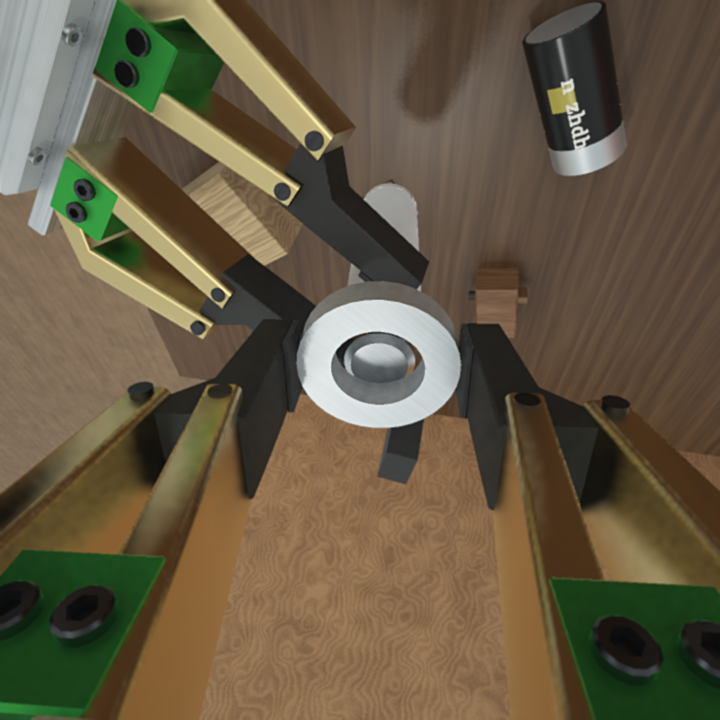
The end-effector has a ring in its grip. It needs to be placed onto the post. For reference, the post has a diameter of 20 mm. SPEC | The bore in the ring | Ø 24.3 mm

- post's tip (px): (379, 366)
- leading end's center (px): (379, 349)
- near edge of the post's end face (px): (380, 343)
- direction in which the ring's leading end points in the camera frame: [0.07, -0.62, 0.78]
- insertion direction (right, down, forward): [0.07, -0.62, 0.78]
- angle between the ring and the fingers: 11 degrees
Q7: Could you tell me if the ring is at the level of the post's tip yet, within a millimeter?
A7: yes
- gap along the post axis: 0.2 mm
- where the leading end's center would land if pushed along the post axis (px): (379, 348)
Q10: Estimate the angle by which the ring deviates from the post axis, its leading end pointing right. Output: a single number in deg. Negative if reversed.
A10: 0
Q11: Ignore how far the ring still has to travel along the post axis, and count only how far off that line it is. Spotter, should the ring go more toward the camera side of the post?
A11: No
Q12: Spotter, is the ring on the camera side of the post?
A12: Yes
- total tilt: 0 degrees
